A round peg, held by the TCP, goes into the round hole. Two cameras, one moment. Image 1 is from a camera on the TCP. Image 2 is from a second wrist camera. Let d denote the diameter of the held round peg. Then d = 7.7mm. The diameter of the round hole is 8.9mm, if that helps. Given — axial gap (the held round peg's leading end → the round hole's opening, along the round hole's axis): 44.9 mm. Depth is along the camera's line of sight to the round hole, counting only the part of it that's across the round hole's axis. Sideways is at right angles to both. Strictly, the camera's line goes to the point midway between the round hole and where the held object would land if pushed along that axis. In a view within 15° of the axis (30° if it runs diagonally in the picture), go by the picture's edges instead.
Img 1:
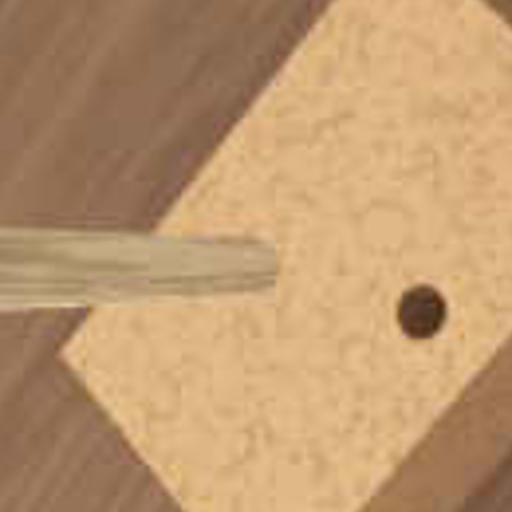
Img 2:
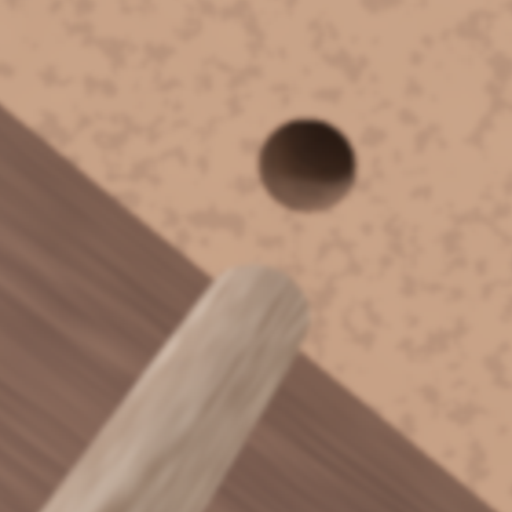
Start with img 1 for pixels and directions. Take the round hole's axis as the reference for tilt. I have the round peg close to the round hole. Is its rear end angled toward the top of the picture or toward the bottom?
Bottom
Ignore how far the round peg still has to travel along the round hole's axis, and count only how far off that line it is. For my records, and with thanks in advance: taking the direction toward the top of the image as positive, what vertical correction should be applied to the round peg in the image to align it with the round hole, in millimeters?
-2.9 mm
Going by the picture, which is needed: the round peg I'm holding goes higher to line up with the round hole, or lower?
lower
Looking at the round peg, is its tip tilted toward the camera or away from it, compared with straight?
away
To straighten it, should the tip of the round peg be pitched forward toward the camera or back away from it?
The tip should be pitched forward toward the camera.
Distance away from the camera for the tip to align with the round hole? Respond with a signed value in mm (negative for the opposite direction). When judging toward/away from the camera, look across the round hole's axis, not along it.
0.2
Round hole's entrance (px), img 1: (421,312)
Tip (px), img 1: (251,268)
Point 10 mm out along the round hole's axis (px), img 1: (388,308)
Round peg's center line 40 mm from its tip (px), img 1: (36,268)
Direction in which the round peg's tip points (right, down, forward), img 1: [0.29, 0.00, 0.96]
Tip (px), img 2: (256,314)
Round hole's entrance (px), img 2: (307,165)
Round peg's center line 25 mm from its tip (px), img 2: (153,468)
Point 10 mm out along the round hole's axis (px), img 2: (290,191)
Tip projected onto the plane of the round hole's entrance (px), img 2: (339,170)
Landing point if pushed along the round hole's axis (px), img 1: (424,294)
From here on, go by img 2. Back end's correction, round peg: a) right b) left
a
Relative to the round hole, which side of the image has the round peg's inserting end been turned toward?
Right
